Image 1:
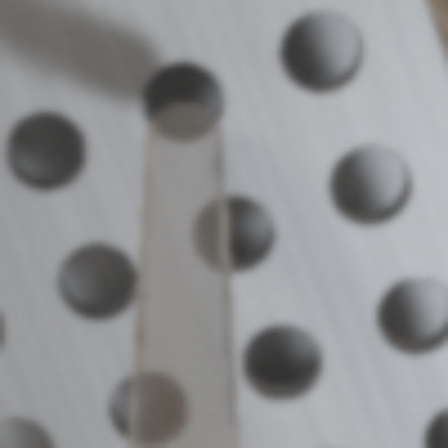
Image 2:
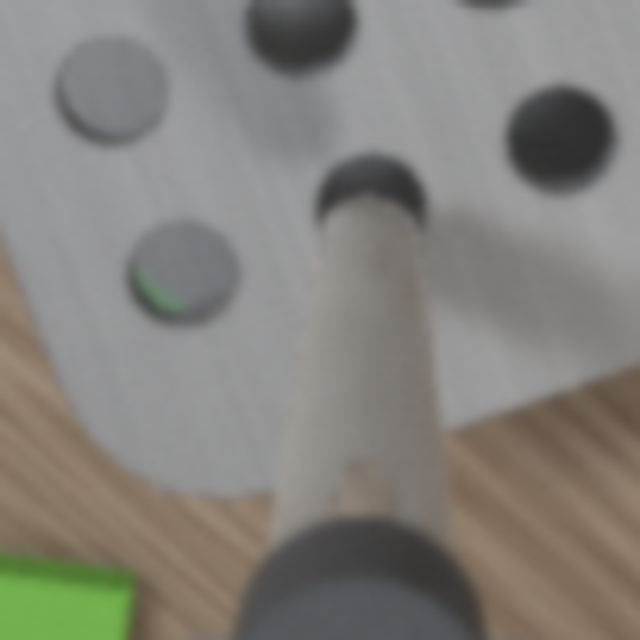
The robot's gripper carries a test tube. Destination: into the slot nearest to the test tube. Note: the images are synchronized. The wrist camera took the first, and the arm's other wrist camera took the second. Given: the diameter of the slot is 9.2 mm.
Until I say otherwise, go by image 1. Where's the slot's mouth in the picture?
[182, 102]

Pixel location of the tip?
[184, 135]

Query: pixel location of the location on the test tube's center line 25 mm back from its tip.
[184, 241]

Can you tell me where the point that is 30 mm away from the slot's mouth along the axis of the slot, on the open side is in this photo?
[181, 175]

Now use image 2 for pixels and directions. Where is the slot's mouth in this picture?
[372, 209]

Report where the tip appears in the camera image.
[368, 247]

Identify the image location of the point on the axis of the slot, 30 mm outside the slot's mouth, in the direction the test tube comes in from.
[372, 334]

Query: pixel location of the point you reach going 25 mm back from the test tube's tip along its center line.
[367, 309]

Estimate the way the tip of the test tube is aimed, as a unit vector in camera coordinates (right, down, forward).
[0.01, 0.05, 1.00]

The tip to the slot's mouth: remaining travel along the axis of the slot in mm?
12 mm

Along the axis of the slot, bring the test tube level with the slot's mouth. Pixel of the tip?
[368, 201]

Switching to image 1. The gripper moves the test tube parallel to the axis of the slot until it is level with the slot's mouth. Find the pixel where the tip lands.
[185, 107]

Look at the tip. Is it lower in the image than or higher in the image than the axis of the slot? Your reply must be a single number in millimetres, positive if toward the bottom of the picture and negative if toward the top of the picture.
1

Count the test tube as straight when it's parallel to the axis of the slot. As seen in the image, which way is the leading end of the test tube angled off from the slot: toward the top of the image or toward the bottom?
top

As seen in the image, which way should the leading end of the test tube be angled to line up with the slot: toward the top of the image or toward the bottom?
bottom
